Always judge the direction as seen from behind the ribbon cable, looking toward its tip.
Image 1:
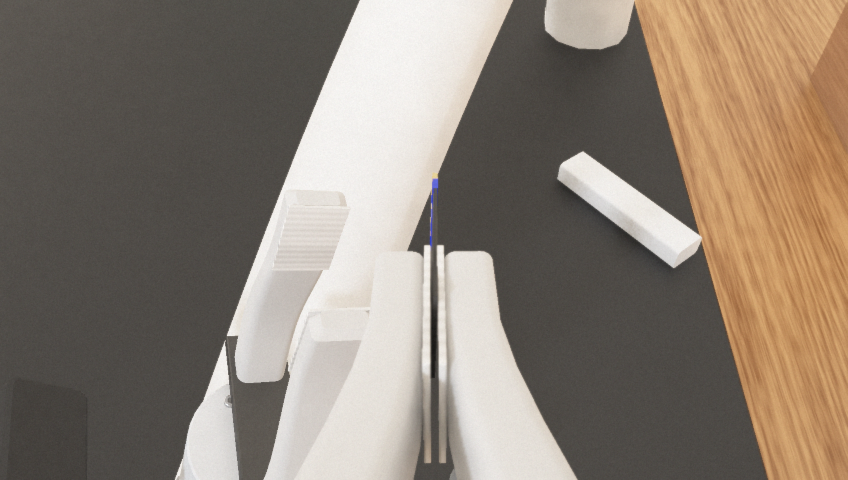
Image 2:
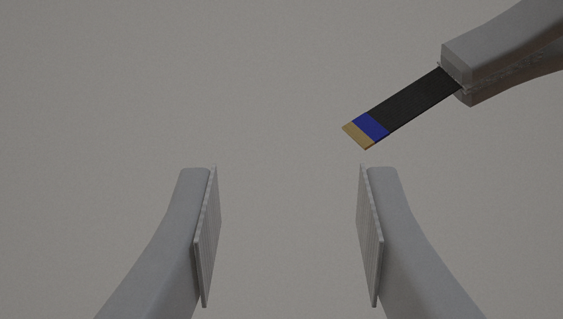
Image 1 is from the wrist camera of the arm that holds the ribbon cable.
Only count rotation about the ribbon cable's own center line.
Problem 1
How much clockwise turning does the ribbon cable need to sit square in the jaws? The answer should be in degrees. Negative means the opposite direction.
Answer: -2
